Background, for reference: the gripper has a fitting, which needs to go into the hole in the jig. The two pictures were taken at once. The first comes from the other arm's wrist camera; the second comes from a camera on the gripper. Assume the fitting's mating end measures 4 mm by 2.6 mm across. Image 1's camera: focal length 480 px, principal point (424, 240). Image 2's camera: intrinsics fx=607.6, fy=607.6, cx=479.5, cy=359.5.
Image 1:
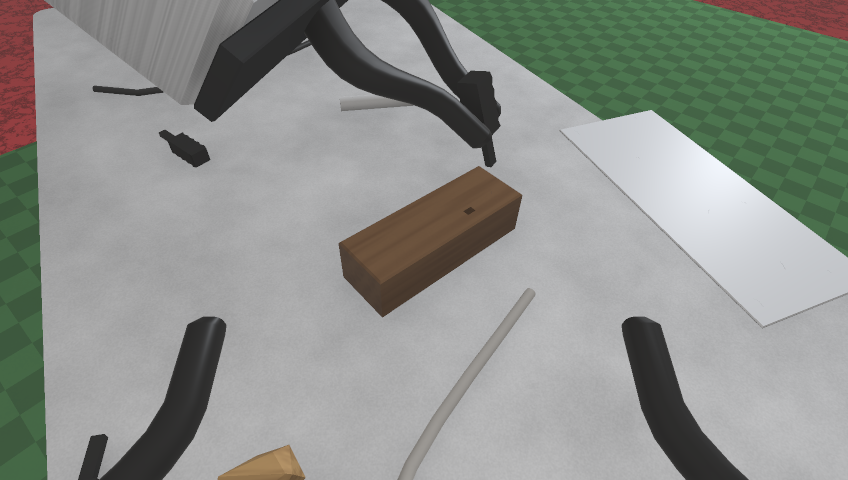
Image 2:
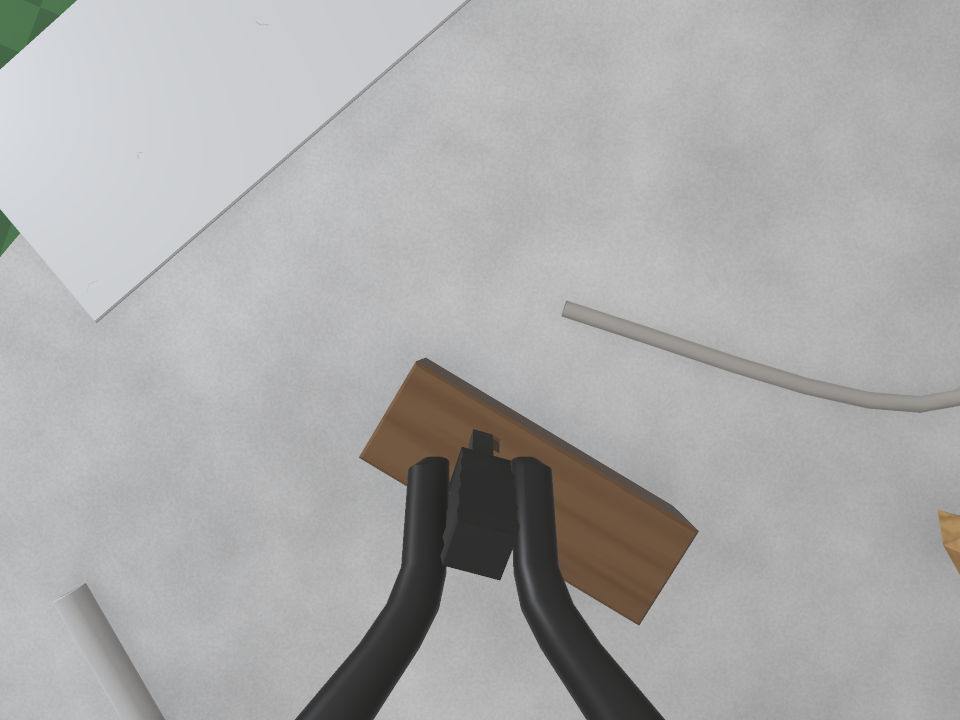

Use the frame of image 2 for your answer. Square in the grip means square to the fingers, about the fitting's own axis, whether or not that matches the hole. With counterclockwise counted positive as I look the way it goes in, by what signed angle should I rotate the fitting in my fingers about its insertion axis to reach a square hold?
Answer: 17.3°
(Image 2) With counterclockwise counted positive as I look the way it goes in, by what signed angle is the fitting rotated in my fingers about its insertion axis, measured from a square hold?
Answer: -17.3°
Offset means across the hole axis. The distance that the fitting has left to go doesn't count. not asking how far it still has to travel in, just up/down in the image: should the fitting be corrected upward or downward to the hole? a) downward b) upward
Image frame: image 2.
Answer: a
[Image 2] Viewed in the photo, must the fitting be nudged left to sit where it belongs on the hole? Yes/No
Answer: No
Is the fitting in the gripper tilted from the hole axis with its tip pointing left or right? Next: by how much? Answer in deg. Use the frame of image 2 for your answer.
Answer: left, 1.0 degrees
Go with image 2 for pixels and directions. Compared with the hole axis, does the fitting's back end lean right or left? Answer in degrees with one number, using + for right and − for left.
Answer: 1.0
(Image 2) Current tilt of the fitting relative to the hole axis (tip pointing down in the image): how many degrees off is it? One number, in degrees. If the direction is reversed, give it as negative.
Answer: -16.7
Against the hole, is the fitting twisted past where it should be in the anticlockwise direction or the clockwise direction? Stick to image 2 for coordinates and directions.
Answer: anticlockwise
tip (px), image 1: (491, 164)
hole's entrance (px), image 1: (469, 210)
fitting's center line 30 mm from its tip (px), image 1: (476, 92)
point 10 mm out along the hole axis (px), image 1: (471, 192)
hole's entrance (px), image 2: (494, 443)
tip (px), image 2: (481, 437)
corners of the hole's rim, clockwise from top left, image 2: (490, 433), (506, 442), (499, 453), (483, 444)
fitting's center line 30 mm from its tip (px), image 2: (479, 527)
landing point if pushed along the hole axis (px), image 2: (483, 419)
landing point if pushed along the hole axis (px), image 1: (483, 209)
